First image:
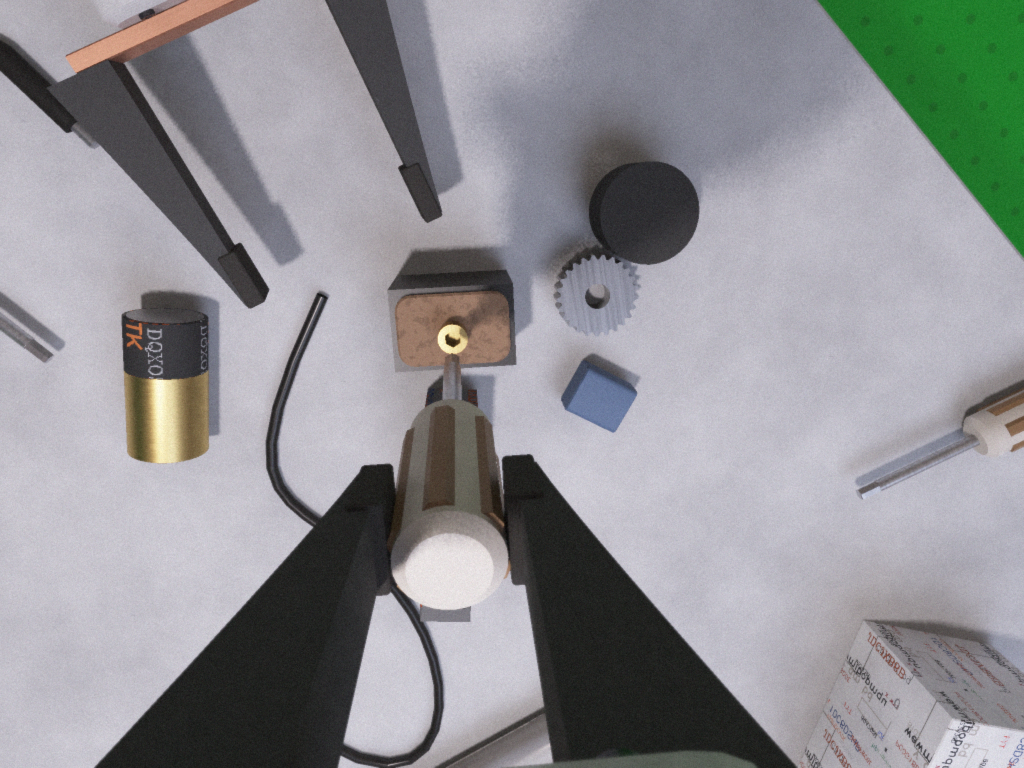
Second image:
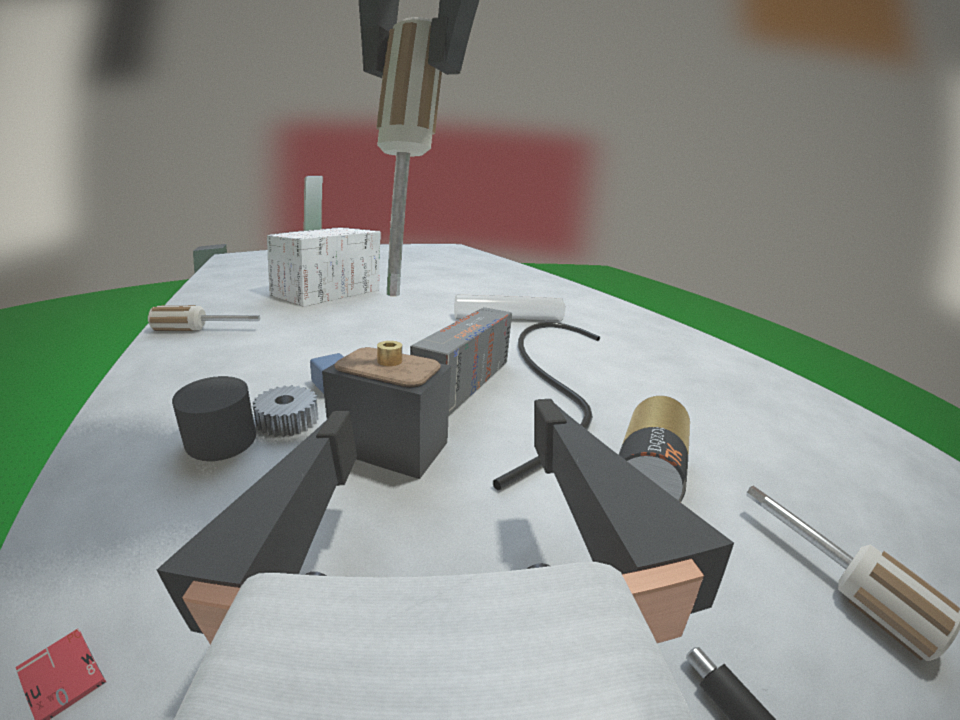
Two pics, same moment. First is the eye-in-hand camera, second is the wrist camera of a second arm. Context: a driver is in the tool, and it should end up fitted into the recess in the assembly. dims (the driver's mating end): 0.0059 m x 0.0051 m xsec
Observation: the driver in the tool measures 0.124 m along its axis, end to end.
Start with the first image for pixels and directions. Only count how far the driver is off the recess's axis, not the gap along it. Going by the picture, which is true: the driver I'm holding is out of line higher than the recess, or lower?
lower

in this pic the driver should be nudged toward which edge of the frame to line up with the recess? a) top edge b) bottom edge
a

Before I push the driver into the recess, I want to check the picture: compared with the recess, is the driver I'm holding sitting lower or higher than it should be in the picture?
lower

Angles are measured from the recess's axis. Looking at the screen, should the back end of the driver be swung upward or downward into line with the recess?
upward

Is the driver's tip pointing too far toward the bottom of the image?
No

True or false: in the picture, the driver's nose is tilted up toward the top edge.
True
